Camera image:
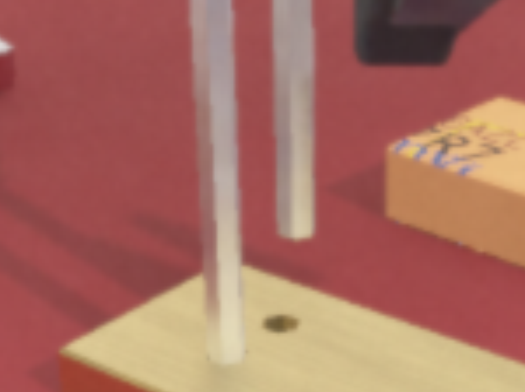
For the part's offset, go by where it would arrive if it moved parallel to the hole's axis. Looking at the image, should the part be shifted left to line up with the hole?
Yes
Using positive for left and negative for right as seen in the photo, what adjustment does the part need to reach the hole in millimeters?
+2.1 mm
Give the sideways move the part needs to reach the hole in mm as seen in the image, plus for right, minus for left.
-2.1 mm
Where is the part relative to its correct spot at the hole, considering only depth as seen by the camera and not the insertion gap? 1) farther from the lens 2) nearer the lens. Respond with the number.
2
